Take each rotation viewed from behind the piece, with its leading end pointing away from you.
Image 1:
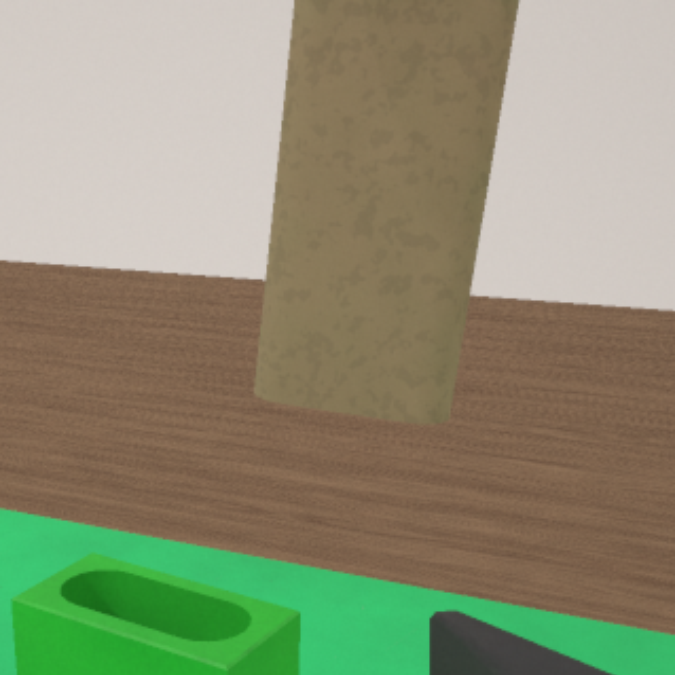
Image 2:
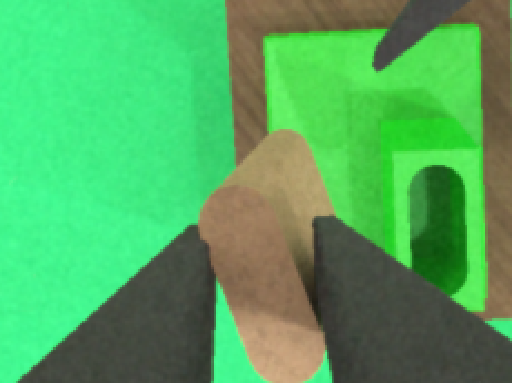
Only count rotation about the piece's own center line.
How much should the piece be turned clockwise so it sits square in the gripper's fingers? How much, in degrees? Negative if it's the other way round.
+18
